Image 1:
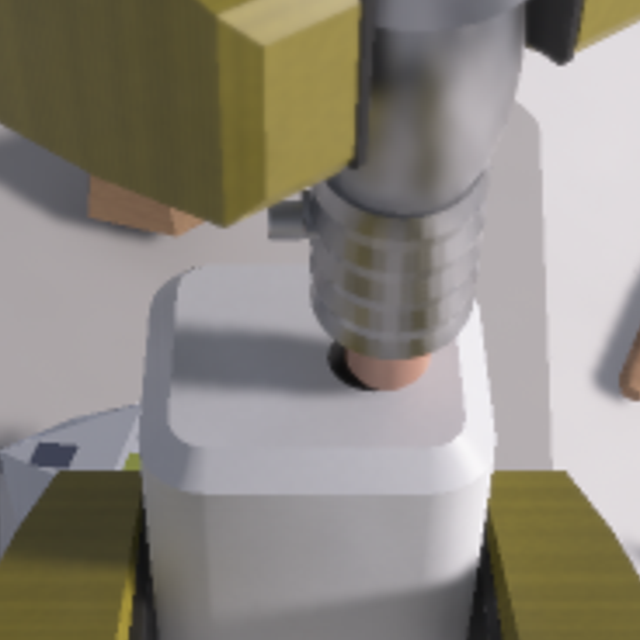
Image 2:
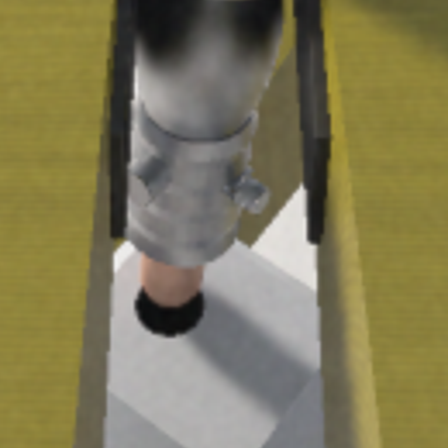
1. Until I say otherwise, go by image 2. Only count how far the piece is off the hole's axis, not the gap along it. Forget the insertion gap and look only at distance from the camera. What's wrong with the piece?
Too far from the camera.

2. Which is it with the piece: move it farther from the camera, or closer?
Move it closer to the camera, 1.5 mm.

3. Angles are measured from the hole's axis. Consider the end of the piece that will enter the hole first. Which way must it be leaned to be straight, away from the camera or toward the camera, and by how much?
Away from the camera, 7°

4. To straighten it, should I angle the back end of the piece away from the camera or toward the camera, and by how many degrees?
Toward the camera, 7 degrees

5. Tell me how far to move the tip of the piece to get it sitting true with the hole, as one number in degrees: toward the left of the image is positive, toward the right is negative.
-7°
